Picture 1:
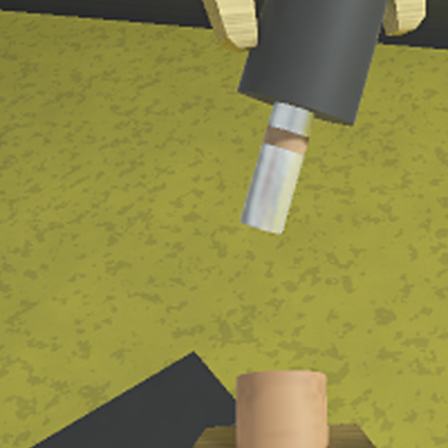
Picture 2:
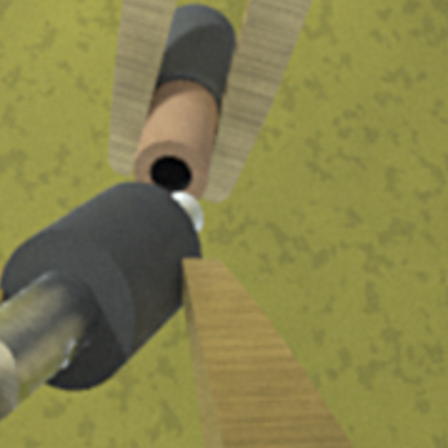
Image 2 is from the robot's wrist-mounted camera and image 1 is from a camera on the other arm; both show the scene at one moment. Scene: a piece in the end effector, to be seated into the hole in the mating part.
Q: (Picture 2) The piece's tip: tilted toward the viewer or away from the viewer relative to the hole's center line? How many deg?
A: Away, 17°

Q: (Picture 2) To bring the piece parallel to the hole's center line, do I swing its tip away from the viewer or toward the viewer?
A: Toward

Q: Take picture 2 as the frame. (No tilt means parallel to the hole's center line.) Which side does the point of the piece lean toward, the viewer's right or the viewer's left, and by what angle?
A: The viewer's right, 17°

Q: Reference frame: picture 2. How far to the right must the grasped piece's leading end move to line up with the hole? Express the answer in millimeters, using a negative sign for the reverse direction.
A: -2.8

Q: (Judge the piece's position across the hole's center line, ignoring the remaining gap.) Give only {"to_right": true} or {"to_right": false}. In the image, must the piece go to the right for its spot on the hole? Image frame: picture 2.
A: {"to_right": false}

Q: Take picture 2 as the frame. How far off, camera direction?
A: 6.2 mm too close to the camera.

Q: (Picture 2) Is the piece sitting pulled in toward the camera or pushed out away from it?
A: Pulled in toward the camera, 6.2 mm.
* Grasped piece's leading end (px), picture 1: [260, 228]
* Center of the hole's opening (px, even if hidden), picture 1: [281, 376]
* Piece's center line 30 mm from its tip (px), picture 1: [324, 7]
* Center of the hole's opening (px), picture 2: [170, 174]
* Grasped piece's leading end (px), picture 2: [183, 215]
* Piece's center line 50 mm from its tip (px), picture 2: [10, 352]
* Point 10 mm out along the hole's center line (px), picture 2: [162, 216]
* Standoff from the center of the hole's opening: 17.0 mm
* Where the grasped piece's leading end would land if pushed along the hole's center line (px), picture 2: [196, 142]
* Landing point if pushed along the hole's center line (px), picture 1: [261, 369]

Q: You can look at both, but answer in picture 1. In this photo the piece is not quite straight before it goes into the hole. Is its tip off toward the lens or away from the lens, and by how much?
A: Away from the lens, 16°

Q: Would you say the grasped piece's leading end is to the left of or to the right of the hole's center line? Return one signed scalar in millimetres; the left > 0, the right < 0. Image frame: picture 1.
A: 2.3

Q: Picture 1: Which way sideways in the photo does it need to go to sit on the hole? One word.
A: right
